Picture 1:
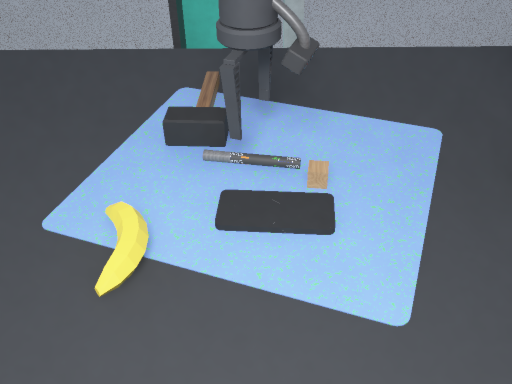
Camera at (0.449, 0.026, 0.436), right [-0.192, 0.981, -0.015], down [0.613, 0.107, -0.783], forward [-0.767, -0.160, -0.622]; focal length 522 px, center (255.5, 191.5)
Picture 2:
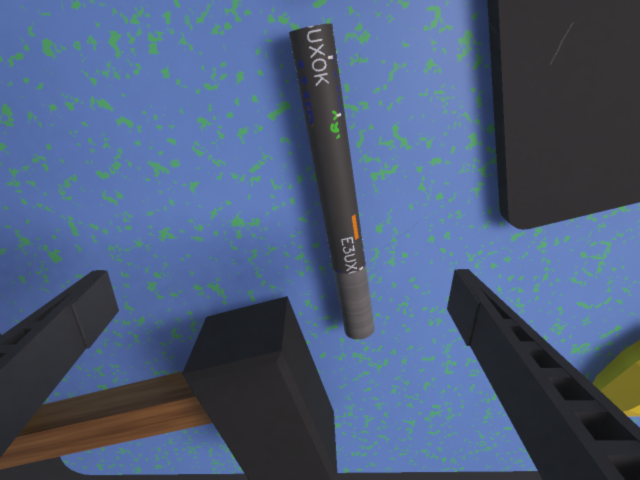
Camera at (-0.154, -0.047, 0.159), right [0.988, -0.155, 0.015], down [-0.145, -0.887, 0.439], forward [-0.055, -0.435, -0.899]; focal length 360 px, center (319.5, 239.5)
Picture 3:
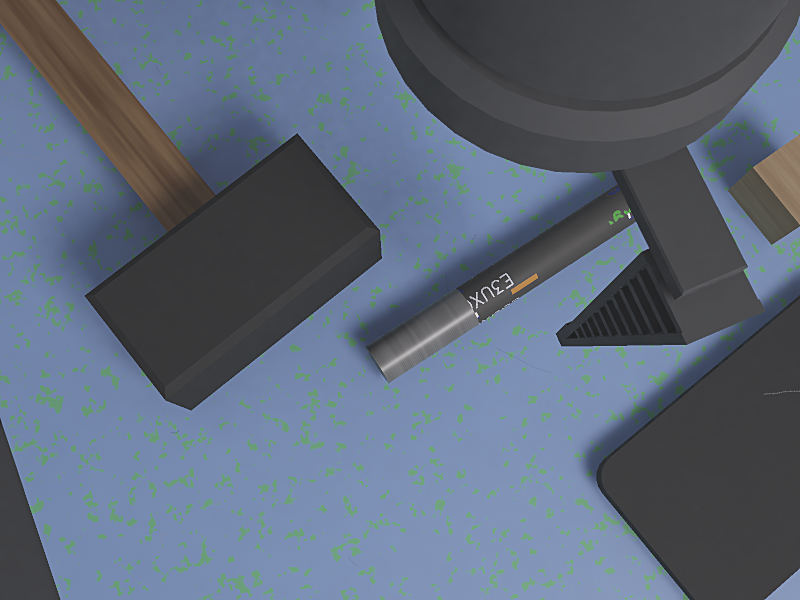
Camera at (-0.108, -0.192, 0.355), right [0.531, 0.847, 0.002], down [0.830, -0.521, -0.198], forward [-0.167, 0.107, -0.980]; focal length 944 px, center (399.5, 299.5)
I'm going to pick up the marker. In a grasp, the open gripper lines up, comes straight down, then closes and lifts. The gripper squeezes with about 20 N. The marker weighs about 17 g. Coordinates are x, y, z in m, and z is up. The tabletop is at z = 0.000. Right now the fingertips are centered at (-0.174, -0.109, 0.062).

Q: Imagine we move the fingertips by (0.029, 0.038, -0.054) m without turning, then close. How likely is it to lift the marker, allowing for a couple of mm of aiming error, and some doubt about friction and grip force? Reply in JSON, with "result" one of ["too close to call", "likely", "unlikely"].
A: {"result": "likely"}

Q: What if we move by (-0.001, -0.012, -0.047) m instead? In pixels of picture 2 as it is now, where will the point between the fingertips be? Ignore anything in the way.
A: (295, 254)

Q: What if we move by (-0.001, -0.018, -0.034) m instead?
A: (295, 281)

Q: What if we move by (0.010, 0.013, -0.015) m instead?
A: (307, 230)

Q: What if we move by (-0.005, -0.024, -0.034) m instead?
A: (289, 293)
